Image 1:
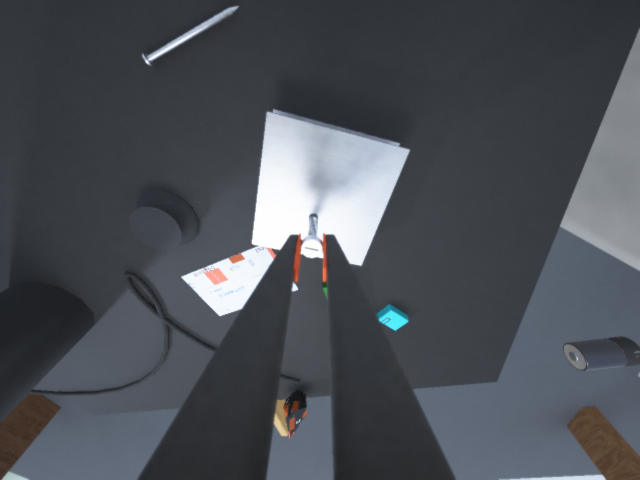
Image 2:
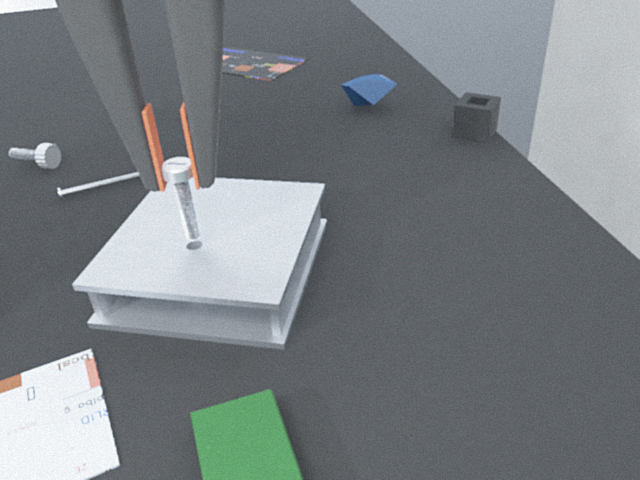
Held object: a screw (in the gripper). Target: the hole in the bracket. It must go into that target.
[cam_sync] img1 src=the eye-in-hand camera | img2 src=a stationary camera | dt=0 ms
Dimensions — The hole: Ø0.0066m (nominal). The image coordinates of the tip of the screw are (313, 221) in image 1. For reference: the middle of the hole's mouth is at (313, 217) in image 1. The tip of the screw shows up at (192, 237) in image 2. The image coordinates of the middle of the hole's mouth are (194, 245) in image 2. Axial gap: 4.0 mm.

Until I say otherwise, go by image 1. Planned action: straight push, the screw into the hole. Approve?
Yes. It's lined up and straight, so guide it straight in.
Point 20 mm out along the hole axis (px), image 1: (312, 233)
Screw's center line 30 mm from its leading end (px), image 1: (311, 246)
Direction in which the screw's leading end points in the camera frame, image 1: [0.00, -0.51, 0.86]
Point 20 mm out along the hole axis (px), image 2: (184, 202)
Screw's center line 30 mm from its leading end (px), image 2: (178, 168)
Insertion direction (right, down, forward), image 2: [0.05, 0.81, 0.58]
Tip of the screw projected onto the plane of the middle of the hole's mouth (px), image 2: (194, 245)
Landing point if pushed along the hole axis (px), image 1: (313, 218)
